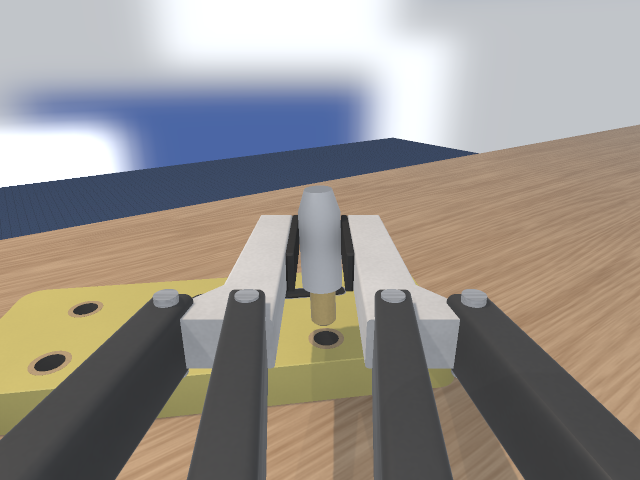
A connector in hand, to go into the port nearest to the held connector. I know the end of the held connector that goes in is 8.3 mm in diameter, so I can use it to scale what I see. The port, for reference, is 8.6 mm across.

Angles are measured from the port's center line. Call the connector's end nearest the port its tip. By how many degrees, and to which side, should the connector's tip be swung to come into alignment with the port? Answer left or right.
2 degrees, left
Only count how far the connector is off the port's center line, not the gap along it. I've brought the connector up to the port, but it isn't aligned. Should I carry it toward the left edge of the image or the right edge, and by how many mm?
The right edge, 0.8 mm
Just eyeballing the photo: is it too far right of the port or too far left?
It's too far left.
